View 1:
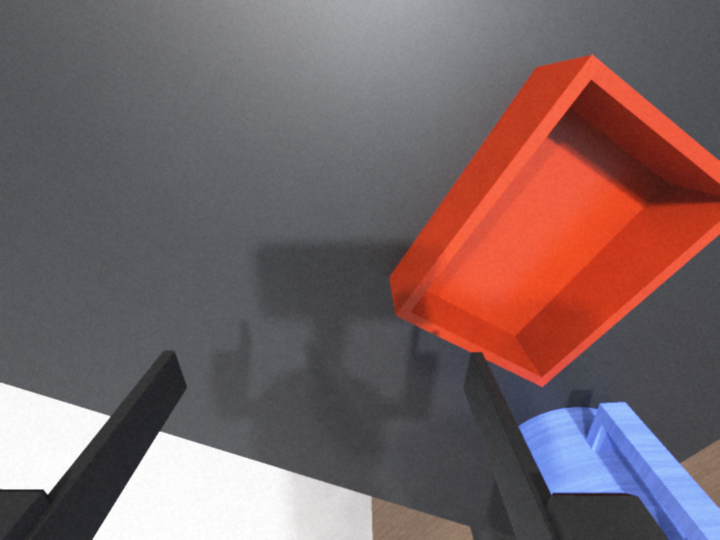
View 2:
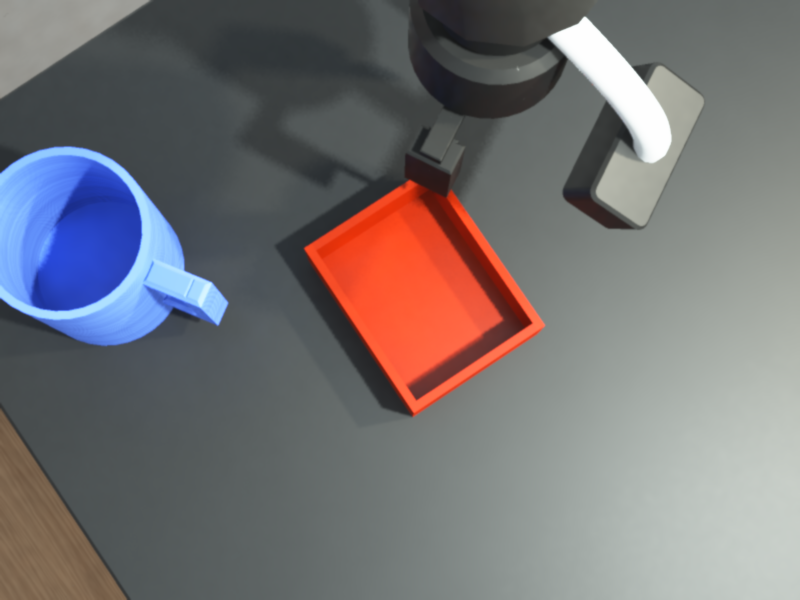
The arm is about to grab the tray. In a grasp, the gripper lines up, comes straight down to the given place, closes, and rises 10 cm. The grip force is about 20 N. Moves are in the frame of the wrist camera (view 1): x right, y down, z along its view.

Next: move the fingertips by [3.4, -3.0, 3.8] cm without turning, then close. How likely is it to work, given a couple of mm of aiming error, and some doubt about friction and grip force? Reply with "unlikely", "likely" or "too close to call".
too close to call
